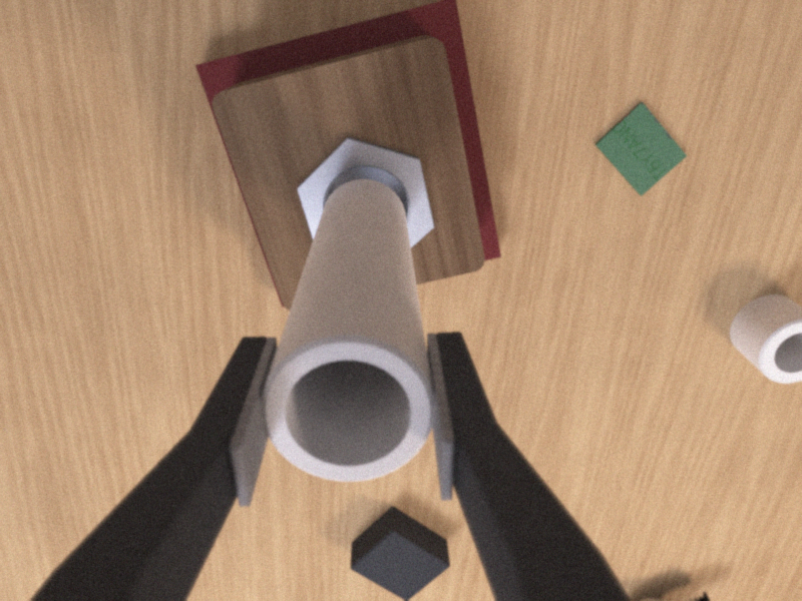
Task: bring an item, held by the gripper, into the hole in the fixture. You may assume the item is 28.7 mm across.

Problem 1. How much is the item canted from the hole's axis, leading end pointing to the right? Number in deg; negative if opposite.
0
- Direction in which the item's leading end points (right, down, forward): [-0.03, -0.40, 0.92]
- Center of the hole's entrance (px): [366, 208]
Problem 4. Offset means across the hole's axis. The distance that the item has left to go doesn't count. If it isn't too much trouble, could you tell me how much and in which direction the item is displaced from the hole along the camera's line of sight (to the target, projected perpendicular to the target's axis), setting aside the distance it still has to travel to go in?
0.8 mm away from the camera
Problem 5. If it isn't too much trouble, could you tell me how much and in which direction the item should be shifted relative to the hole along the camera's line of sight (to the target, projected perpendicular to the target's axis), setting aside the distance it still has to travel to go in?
0.8 mm toward the camera
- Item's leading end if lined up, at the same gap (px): [366, 219]
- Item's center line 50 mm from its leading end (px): [360, 272]
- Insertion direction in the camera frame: [-0.03, -0.43, 0.90]
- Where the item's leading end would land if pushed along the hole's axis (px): [365, 210]
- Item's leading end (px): [364, 221]
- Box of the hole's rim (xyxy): [325, 167, 407, 247]
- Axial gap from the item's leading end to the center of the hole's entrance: 12.0 mm
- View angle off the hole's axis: 17°
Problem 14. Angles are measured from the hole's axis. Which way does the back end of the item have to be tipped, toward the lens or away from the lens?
Away from the lens
